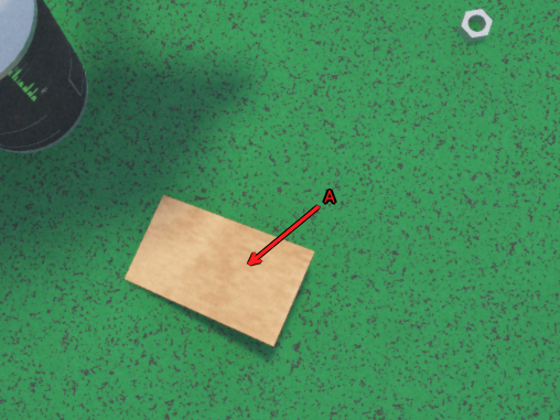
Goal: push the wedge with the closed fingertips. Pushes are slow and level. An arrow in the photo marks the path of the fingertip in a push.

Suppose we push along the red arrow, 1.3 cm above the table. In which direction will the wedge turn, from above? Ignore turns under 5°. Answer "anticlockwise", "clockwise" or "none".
none
